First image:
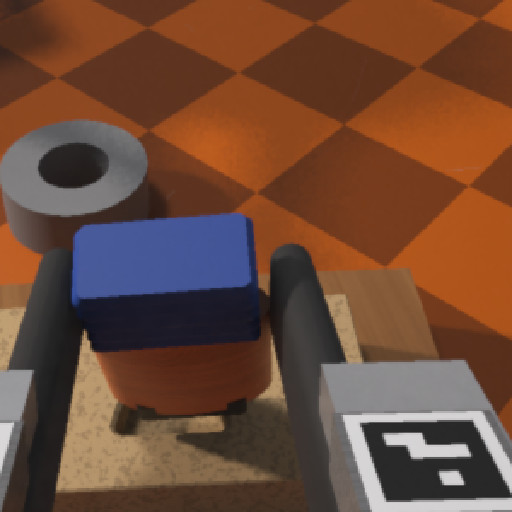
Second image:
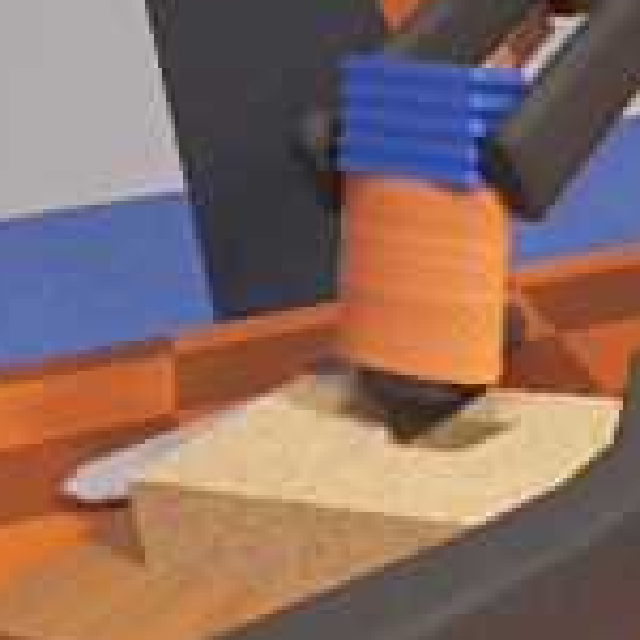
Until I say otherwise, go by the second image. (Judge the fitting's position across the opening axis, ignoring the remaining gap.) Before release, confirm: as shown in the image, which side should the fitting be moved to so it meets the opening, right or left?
Right
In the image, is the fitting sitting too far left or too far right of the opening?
Left
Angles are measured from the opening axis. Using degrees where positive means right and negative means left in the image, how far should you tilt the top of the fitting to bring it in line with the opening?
-13°
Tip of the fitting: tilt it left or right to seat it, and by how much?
Right by 13°
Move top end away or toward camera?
toward
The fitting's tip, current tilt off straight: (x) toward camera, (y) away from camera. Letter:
x
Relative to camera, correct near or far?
Near
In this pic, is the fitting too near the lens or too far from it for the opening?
Too far
